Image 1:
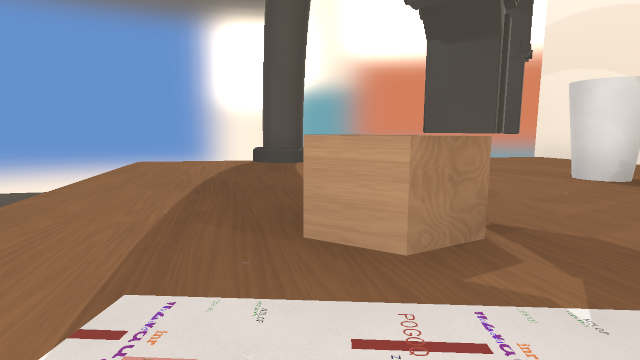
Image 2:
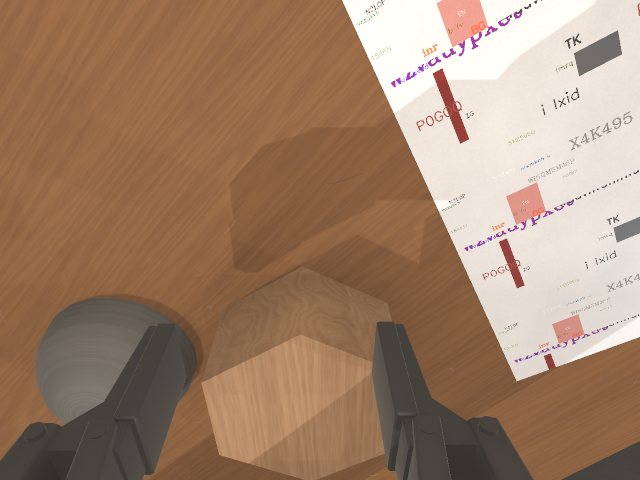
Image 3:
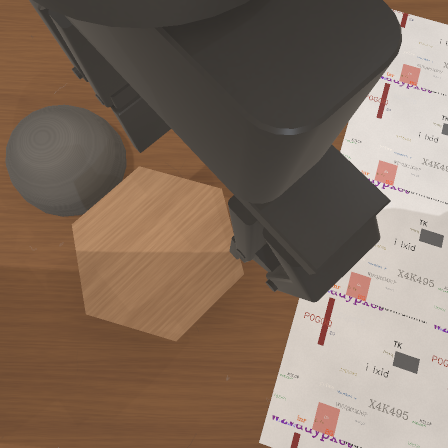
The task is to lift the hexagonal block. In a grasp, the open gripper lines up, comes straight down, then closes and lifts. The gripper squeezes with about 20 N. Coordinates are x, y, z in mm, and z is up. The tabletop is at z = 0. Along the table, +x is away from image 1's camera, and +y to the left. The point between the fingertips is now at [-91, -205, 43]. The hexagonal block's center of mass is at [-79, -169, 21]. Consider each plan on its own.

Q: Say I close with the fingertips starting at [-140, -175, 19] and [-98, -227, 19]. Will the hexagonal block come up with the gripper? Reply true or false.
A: false

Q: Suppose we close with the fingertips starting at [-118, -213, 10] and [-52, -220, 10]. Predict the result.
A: A finger catches its edge, and pushes it aside.
